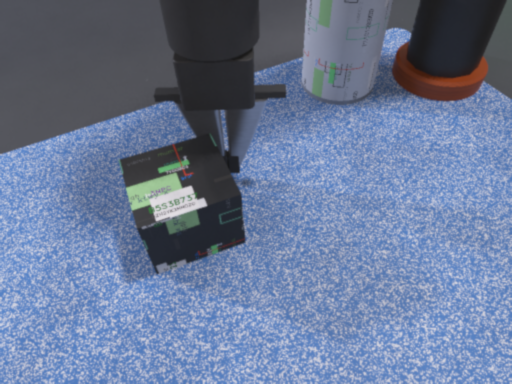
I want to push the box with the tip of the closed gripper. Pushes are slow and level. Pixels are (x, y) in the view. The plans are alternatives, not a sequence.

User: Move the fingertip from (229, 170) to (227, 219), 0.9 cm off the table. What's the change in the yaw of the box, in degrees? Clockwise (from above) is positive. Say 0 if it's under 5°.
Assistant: 33

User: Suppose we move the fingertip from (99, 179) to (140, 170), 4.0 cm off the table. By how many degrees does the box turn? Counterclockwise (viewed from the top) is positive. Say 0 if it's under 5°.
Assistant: -19

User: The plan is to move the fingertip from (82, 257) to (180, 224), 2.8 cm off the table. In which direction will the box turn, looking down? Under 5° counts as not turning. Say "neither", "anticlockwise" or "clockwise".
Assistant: anticlockwise

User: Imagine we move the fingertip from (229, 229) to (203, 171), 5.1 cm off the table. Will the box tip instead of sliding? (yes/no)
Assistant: no

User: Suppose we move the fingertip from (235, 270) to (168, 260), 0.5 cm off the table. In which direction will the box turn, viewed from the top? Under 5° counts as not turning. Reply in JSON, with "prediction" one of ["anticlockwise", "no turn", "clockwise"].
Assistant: {"prediction": "clockwise"}

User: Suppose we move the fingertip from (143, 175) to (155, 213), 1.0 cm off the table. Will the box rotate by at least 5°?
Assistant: Yes.

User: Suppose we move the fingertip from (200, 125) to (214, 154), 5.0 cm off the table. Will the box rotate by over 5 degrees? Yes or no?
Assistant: Yes

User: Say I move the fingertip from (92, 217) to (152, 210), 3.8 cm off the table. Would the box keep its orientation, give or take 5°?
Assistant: No.
